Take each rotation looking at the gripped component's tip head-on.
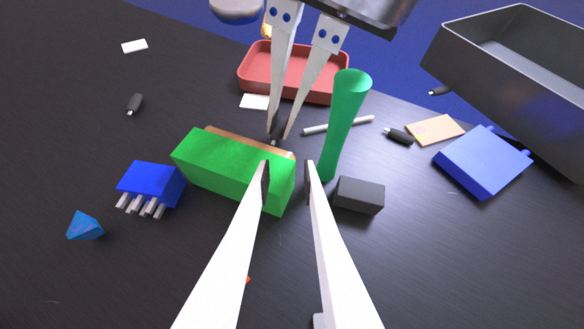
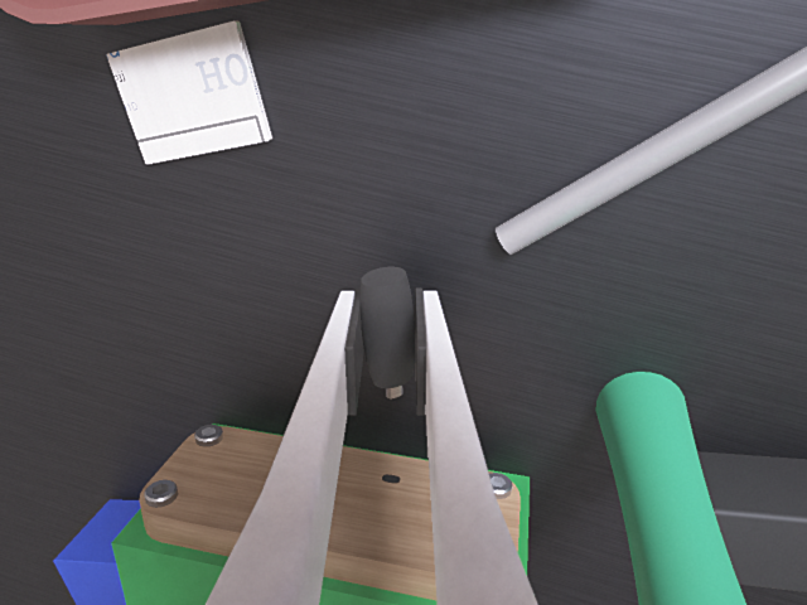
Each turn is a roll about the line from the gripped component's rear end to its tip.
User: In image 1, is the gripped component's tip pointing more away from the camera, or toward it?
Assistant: Toward
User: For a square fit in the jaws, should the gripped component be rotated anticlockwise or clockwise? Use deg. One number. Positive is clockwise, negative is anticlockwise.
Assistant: -23
